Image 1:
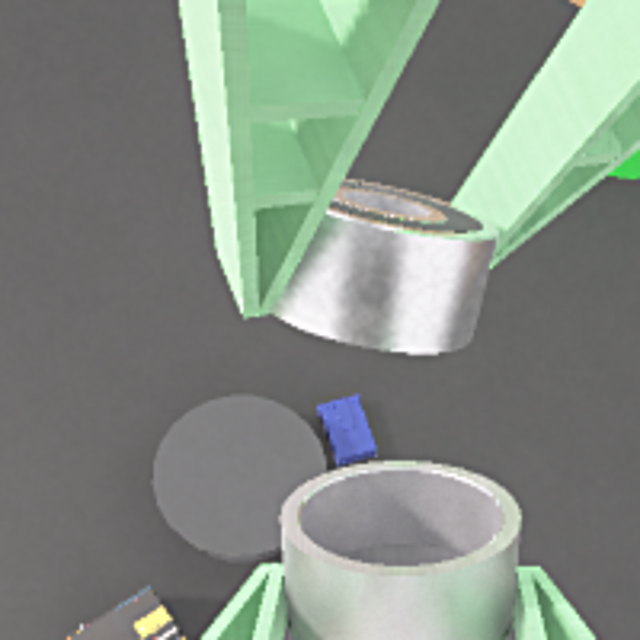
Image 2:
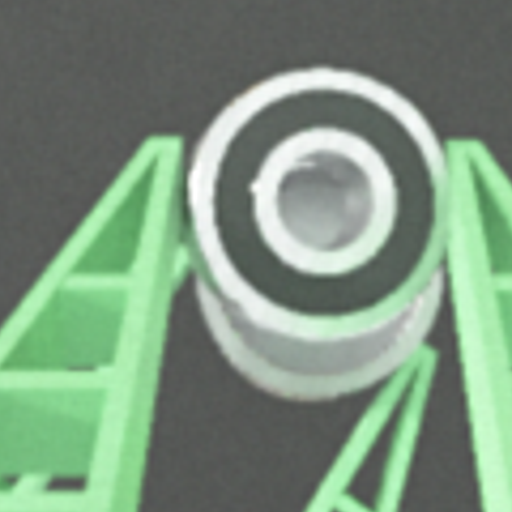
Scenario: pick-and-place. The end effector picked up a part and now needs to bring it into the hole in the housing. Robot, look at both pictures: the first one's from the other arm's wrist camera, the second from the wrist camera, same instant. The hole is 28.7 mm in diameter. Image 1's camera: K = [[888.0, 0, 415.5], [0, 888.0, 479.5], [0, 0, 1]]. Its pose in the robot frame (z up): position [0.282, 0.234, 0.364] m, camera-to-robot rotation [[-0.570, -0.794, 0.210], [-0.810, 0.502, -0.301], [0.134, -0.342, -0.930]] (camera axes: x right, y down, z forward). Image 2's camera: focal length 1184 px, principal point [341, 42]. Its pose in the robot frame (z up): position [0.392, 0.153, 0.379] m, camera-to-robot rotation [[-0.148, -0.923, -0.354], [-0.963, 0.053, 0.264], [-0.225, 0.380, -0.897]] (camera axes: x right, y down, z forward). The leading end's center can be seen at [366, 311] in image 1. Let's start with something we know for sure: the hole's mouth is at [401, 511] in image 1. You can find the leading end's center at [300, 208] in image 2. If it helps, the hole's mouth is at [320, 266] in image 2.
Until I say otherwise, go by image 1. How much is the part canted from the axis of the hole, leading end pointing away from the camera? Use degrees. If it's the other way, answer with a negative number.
1
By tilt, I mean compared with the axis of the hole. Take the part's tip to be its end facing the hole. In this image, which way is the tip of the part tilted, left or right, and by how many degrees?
Left, 12 degrees
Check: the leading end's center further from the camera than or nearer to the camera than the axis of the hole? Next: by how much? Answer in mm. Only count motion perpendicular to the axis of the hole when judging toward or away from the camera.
0.7 mm further
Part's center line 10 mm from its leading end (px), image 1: [381, 234]
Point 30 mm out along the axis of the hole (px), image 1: [402, 304]
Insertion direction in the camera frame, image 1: [-0.01, 0.90, 0.44]
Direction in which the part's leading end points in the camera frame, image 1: [-0.21, 0.87, 0.44]
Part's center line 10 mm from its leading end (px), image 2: [318, 202]
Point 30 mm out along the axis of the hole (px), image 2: [332, 233]
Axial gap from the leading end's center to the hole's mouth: 28.9 mm
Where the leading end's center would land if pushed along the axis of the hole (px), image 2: [294, 244]
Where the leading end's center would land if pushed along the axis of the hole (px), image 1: [368, 509]
